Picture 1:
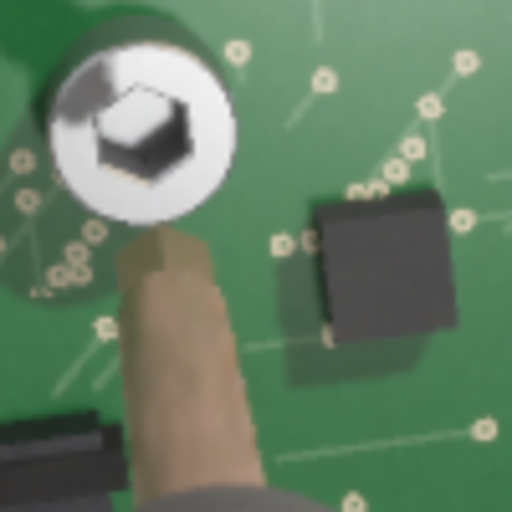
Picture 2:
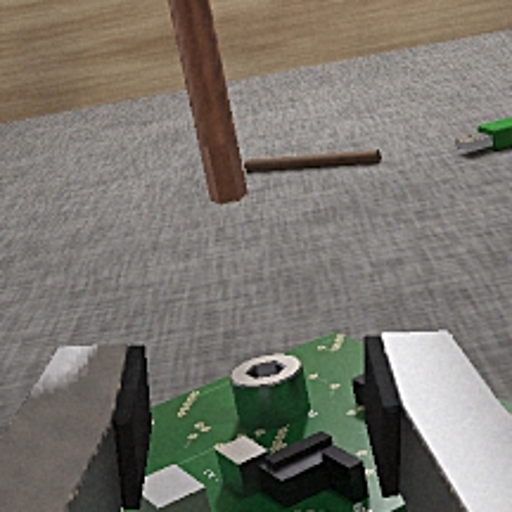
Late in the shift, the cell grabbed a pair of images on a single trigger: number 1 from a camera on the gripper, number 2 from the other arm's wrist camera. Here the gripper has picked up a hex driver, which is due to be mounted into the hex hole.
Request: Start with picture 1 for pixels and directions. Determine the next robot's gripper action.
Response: It's lined up and straight, so guide it straight in.

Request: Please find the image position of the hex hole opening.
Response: [143, 136]

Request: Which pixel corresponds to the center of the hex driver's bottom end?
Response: [163, 271]

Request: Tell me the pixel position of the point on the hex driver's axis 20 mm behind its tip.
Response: [181, 379]

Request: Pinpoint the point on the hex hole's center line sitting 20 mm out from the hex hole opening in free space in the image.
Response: [156, 217]

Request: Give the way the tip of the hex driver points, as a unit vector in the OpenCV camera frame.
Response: [-0.10, -0.23, 0.97]

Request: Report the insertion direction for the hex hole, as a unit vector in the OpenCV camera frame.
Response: [-0.10, -0.23, 0.97]

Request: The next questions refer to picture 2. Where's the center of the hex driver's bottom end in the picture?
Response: [229, 199]

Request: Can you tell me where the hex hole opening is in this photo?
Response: [265, 369]

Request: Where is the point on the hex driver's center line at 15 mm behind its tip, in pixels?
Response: [211, 110]

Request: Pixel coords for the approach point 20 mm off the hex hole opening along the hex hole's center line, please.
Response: [243, 264]

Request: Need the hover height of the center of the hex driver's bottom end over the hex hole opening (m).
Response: 0.0317 m

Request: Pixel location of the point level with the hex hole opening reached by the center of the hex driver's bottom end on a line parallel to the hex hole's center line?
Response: [265, 369]

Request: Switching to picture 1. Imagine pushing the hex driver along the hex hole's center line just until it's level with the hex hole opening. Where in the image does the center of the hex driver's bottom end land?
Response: [142, 136]
